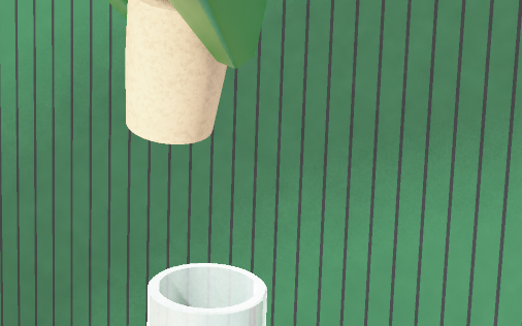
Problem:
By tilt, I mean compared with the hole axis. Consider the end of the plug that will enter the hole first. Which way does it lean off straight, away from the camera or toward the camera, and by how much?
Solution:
Away from the camera, 6.2°

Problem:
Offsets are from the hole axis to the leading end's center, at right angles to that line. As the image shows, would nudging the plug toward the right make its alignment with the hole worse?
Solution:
No

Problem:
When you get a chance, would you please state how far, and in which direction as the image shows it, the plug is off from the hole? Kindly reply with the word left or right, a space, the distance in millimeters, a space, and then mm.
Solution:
left 9.0 mm

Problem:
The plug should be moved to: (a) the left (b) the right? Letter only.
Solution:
b

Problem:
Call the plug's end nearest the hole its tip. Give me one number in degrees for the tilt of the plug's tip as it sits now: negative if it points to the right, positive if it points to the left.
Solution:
+4.6°
